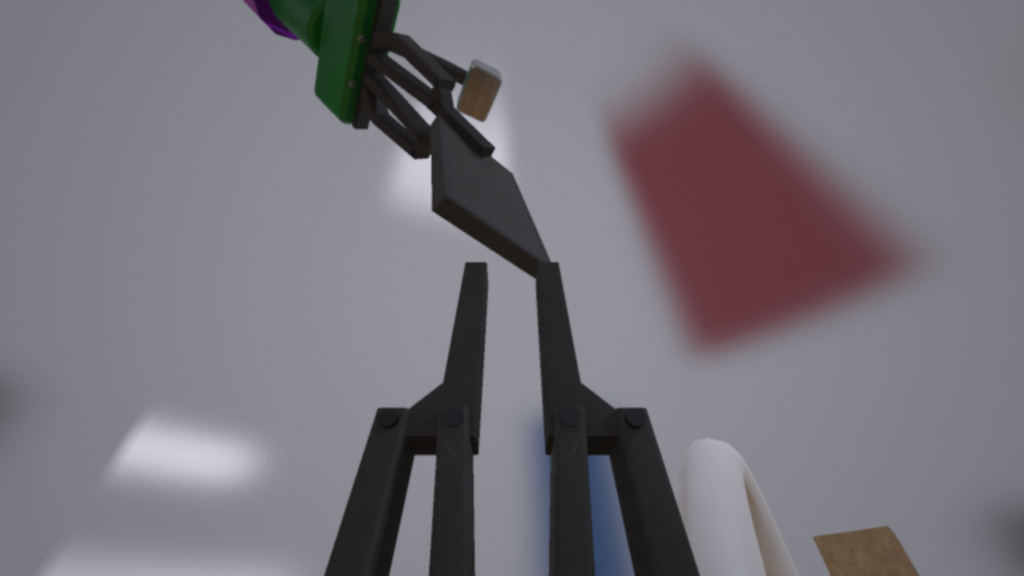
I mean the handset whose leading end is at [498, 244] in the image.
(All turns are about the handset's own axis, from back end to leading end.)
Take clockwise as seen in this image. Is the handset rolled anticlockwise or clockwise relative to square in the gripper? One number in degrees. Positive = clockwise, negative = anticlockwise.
+17
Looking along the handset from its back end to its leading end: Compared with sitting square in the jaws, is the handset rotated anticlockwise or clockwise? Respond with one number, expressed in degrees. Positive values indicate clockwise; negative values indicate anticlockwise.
-17
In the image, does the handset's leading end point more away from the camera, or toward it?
Toward
